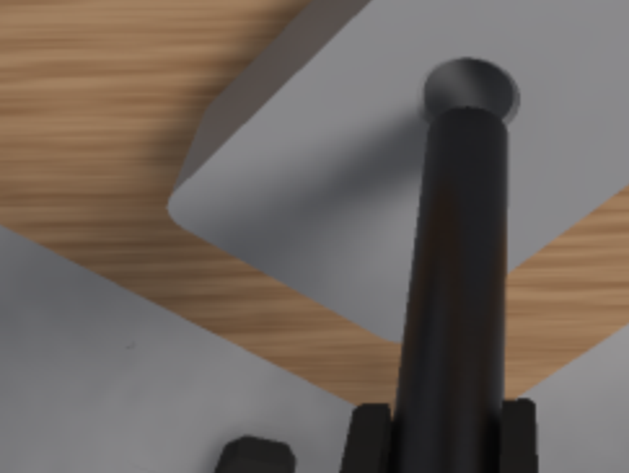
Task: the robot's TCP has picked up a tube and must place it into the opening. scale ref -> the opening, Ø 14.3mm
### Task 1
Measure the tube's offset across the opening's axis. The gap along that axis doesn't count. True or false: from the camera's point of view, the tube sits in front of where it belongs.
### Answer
False
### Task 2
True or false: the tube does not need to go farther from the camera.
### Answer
True
